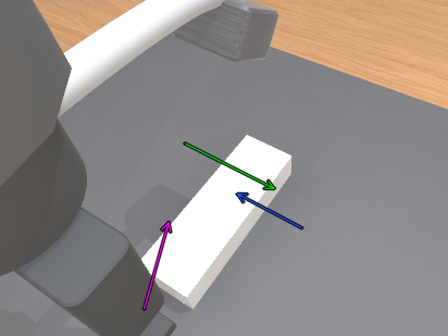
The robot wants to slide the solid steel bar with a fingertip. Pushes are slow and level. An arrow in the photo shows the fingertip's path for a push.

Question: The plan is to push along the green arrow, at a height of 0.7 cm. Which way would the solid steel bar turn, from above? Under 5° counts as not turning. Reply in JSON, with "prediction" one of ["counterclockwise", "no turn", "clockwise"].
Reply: {"prediction": "clockwise"}

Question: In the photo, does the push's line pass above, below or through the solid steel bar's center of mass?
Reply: Above it

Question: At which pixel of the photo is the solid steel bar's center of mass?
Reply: (222, 214)

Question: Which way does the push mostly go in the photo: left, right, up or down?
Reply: right

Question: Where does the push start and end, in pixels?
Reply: From (184, 143) to (274, 188)
